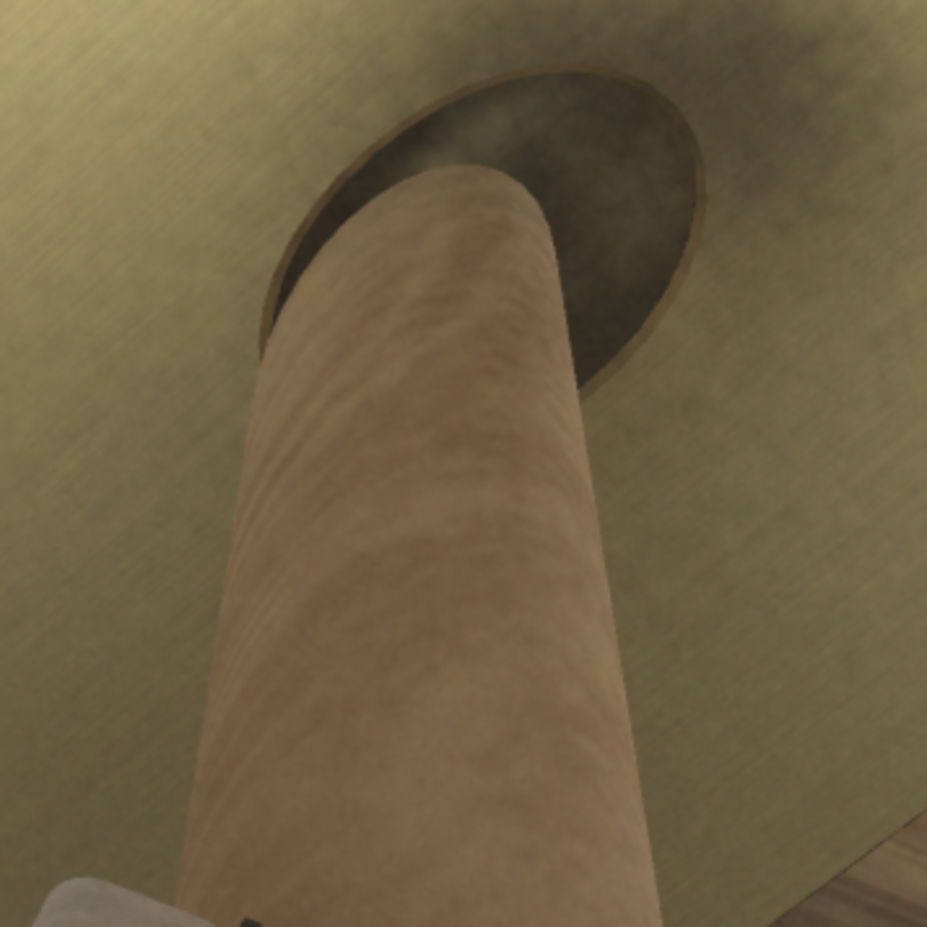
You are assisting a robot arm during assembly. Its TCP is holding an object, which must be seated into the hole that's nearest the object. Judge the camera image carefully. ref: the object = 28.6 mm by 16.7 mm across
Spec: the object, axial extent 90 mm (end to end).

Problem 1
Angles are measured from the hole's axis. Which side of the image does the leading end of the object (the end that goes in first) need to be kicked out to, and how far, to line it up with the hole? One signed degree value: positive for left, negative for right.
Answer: -7°
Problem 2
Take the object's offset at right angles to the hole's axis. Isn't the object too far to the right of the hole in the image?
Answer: No
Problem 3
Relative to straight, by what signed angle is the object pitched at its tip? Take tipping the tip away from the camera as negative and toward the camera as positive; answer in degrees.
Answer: +6°
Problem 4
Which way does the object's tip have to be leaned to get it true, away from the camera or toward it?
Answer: Away
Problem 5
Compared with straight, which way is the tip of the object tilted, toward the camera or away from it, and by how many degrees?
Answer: Toward the camera, 6°
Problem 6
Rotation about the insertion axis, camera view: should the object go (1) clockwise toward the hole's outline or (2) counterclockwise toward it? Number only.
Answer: 1
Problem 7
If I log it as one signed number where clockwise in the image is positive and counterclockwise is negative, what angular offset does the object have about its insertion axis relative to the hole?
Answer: -22°
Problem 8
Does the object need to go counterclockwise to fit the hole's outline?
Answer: No
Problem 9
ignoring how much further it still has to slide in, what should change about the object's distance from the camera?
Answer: make it closer
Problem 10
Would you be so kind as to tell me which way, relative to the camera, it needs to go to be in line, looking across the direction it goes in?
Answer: Toward the camera
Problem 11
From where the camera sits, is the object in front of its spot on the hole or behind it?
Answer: behind
